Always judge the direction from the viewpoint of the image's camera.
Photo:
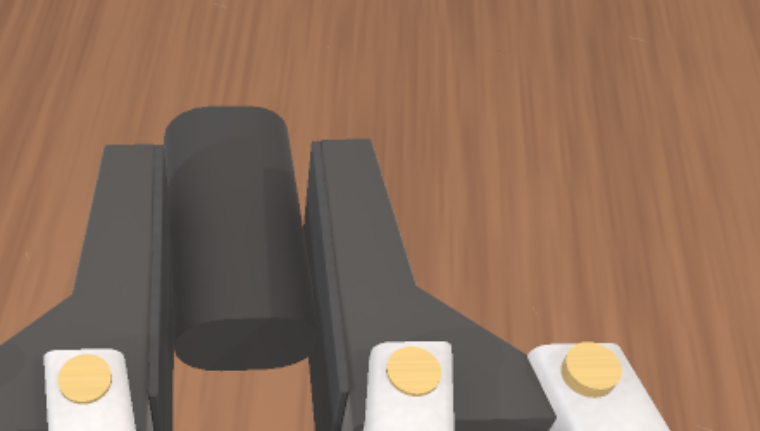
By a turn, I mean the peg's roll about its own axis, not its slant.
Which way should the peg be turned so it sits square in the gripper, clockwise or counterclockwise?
counterclockwise
